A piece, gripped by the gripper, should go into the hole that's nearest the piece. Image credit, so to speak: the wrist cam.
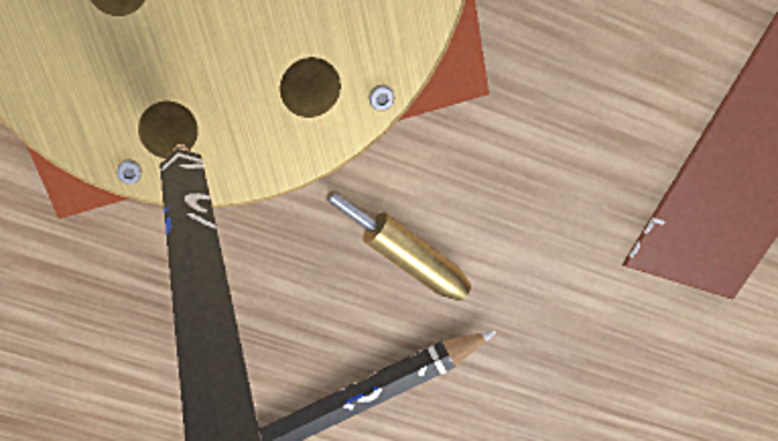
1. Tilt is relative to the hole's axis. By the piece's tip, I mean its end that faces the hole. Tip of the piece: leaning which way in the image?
Left
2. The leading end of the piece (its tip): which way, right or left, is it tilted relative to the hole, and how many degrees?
Left, 4°
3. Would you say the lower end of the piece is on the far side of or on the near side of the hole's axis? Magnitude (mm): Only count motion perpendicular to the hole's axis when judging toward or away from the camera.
far side, 3 mm
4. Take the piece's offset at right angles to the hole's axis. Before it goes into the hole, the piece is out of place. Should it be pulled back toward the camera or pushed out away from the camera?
Pulled back
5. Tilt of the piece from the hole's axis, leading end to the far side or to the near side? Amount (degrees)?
far side, 1°
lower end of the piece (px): (179, 146)
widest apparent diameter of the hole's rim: 61 px
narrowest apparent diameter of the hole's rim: 57 px
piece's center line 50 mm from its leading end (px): (192, 234)
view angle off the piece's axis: 20°
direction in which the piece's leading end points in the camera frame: [-0.11, -0.50, 0.86]
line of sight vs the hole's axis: 19°
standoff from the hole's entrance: 3 mm
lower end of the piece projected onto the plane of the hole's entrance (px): (179, 142)
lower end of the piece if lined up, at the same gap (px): (167, 134)
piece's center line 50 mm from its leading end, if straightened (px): (172, 237)
